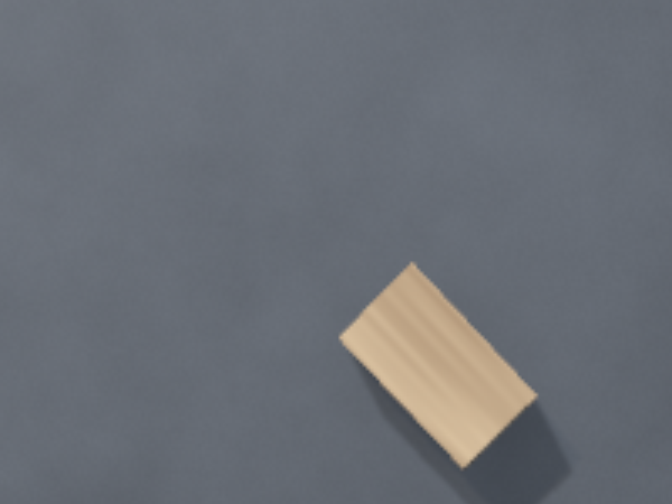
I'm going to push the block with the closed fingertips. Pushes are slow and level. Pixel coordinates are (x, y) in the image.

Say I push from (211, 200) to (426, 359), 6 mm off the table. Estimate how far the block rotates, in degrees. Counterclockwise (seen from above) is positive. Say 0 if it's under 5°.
0
